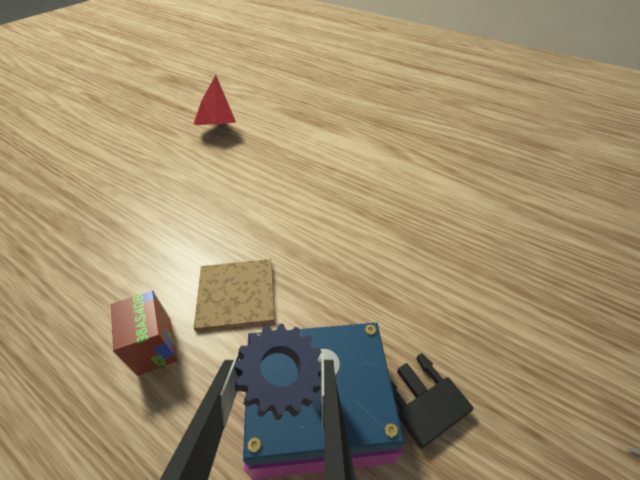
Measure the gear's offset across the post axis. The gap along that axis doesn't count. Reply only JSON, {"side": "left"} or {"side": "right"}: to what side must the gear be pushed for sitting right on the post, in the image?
{"side": "right"}
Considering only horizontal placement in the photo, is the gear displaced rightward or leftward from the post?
It's displaced leftward.
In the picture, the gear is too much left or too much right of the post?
Too much left
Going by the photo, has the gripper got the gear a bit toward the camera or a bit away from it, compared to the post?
A bit toward the camera, 3.1 mm.
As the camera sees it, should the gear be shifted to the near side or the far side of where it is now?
the far side
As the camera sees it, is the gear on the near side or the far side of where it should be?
the near side
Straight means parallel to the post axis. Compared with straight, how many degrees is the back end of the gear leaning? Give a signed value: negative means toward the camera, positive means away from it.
-3°
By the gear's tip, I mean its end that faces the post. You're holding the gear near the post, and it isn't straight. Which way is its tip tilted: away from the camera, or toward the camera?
away
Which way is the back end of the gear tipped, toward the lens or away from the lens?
Toward the lens
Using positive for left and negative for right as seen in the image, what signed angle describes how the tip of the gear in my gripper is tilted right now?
13°
